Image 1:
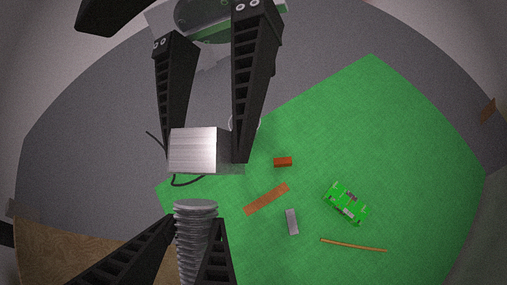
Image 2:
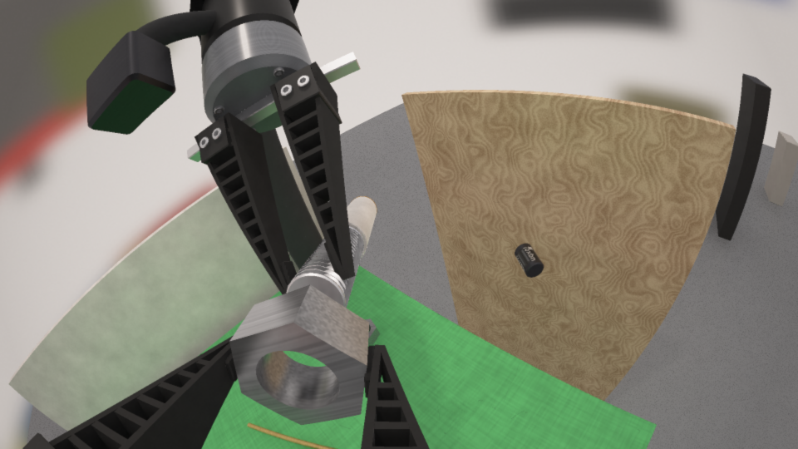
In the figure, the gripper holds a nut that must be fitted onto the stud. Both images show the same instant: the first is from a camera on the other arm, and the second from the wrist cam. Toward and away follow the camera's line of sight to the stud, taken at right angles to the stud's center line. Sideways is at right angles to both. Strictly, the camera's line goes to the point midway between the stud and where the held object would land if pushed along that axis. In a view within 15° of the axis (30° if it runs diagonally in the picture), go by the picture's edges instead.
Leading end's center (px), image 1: (203, 174)
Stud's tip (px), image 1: (195, 201)
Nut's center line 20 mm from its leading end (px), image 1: (204, 137)
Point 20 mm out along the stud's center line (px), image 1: (195, 162)
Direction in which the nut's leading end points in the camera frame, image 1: [0.01, 0.98, -0.19]
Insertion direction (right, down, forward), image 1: [0.00, 0.99, -0.13]
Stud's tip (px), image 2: (314, 302)
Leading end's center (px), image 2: (310, 340)
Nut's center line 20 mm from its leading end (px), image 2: (297, 382)
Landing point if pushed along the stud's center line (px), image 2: (318, 319)
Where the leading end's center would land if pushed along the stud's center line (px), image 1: (203, 199)

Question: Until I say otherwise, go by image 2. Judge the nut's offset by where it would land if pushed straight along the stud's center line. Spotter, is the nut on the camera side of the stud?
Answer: No

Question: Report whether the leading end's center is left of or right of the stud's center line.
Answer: Right

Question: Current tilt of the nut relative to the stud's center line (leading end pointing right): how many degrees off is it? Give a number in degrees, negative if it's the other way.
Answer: -3

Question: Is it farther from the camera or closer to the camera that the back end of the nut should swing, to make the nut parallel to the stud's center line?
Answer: Closer

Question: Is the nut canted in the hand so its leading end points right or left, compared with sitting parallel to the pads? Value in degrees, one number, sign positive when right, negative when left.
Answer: -3

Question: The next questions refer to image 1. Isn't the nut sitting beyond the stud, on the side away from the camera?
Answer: Yes

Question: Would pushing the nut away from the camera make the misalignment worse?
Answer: Yes
